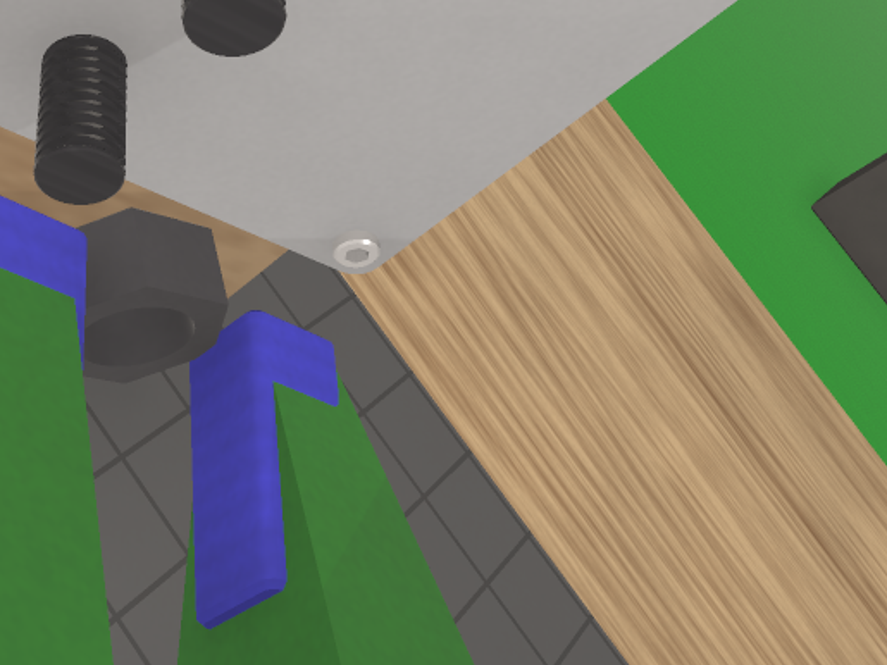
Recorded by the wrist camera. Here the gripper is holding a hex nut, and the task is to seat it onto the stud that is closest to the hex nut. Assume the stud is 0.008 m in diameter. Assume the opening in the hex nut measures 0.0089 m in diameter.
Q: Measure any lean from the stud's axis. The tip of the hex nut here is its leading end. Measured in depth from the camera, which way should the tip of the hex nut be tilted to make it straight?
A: Away from the camera
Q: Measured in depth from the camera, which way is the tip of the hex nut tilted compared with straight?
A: Toward the camera
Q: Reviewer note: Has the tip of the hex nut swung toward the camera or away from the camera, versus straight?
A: The tip has swung 5° toward the camera.
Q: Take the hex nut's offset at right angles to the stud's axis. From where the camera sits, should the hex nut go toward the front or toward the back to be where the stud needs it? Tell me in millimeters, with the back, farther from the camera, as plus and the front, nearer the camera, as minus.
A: +5.8 mm
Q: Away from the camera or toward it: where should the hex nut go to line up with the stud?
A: Away from it
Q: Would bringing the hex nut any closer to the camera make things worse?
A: Yes
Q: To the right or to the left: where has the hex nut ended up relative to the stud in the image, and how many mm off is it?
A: To the right, 3.6 mm
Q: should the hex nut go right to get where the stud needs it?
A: no
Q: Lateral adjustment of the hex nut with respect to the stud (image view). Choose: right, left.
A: Left
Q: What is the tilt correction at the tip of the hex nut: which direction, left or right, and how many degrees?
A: Right, 10°
